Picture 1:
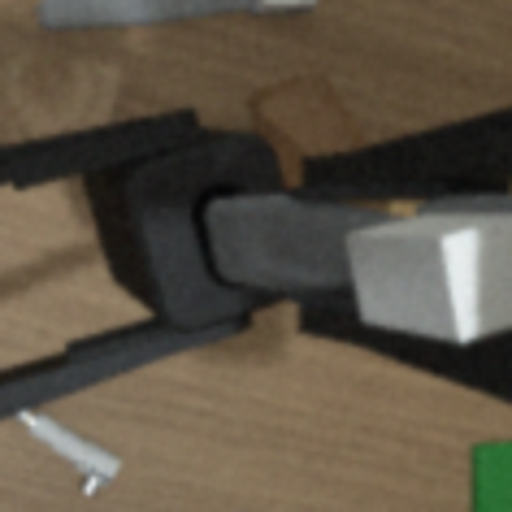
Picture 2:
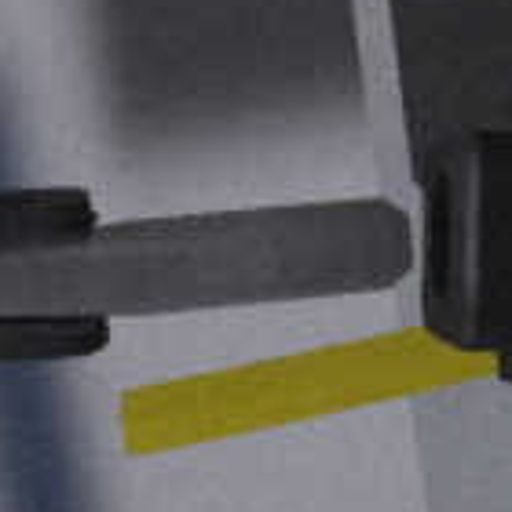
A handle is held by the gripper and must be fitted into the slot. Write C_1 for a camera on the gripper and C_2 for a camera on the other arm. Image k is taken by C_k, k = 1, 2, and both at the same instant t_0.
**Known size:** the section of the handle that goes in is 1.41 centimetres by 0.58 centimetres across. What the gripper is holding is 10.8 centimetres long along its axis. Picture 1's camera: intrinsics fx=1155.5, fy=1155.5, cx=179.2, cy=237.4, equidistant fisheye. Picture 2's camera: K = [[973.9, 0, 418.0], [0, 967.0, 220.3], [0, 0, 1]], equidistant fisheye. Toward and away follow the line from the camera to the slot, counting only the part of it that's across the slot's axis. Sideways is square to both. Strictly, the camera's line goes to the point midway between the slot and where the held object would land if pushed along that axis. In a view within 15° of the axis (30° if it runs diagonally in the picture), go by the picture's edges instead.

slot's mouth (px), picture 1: (227, 236)
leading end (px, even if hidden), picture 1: (221, 239)
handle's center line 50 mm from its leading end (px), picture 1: (327, 245)
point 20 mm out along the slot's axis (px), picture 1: (264, 252)
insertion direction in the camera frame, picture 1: [-0.26, -0.13, 0.96]
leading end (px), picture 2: (409, 241)
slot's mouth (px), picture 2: (440, 235)
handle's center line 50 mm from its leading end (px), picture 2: (71, 274)
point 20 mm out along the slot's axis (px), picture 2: (309, 232)
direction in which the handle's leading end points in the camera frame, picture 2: [0.97, -0.10, 0.21]
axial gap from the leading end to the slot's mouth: 5 mm
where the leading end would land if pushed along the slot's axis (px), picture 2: (444, 241)
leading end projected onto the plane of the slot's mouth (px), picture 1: (212, 235)
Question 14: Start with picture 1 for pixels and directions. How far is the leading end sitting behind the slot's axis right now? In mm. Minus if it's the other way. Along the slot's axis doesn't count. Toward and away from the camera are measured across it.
-3
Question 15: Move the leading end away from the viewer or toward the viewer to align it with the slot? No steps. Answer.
away
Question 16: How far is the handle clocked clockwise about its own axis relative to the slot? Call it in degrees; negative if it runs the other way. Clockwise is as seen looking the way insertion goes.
4.7
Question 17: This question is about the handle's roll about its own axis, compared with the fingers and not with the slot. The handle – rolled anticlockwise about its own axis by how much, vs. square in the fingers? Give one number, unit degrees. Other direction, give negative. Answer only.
14.0
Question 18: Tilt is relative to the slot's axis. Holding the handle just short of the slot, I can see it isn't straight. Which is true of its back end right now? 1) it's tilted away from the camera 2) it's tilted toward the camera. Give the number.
2
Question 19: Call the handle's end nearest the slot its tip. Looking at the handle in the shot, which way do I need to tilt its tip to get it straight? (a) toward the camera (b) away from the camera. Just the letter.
a
